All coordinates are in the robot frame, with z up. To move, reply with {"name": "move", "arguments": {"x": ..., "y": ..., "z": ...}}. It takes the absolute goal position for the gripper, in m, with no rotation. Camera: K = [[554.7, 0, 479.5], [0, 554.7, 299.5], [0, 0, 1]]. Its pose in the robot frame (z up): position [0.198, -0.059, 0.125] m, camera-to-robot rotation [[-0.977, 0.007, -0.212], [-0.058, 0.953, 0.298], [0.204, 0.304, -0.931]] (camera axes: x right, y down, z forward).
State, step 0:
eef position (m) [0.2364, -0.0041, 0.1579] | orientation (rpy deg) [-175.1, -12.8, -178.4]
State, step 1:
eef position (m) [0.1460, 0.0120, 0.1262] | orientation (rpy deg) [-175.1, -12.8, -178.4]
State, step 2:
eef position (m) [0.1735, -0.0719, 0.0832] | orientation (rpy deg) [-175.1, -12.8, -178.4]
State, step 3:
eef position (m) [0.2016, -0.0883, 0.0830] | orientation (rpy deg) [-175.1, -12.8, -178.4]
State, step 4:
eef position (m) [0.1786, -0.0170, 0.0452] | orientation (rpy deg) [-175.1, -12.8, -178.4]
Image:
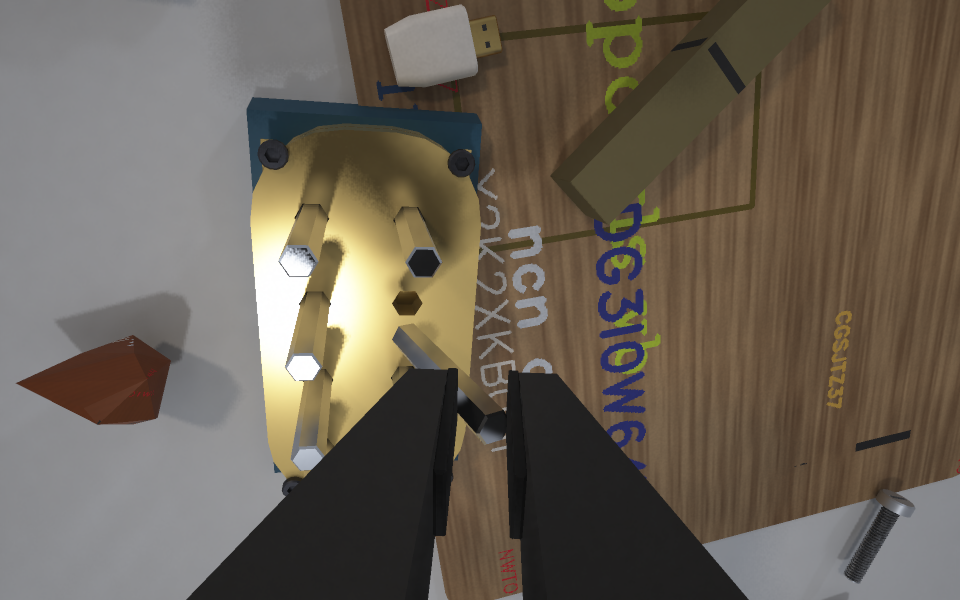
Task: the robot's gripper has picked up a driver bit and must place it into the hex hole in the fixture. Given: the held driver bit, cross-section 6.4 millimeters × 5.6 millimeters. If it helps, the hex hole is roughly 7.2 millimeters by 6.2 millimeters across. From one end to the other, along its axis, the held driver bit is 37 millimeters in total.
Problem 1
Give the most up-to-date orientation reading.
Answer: [-175.1, -12.8, -178.4]

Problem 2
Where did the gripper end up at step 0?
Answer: [0.2364, -0.0041, 0.1579]
